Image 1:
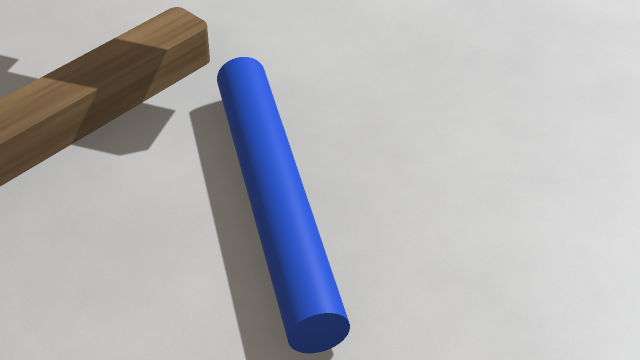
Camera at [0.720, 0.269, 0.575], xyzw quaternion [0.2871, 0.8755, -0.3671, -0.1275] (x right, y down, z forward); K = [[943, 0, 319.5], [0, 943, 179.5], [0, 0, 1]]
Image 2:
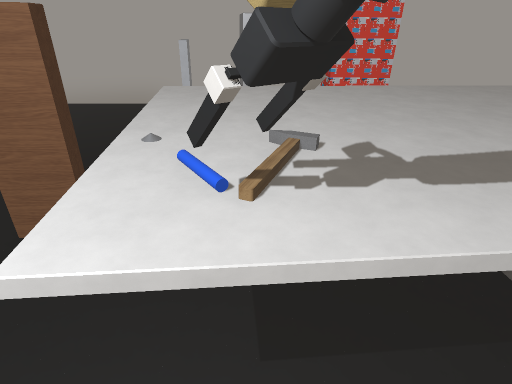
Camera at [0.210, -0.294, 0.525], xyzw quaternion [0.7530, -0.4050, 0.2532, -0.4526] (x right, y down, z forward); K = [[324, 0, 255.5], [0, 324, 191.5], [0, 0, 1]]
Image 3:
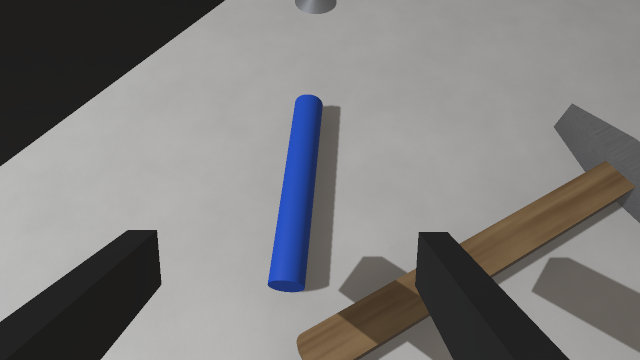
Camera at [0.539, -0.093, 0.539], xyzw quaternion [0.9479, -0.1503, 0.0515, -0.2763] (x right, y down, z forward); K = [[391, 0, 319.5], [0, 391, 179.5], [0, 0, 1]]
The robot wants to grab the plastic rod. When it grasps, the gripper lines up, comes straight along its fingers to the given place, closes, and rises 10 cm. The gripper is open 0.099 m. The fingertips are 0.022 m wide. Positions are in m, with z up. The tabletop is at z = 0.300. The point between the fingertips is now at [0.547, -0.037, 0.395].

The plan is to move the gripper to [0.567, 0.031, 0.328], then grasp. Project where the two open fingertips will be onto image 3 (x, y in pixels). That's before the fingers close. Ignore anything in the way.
[216, 189] and [374, 190]

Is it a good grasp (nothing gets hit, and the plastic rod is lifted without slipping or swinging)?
No

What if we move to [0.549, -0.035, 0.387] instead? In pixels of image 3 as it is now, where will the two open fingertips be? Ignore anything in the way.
[170, 259] and [414, 261]

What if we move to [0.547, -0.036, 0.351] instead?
[190, 290] and [395, 291]
